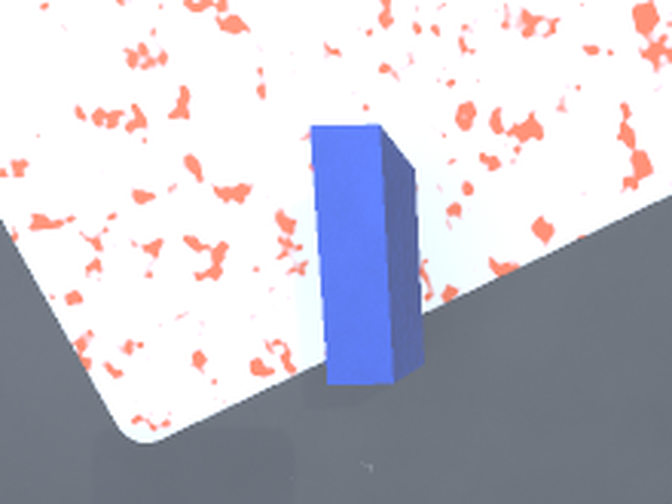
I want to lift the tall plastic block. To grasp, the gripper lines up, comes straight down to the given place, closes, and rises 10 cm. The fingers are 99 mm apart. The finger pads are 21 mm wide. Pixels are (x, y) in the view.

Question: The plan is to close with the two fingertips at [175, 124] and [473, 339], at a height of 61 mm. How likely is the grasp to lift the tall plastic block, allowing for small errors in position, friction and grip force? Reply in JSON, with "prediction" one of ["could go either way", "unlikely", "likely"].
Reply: {"prediction": "likely"}
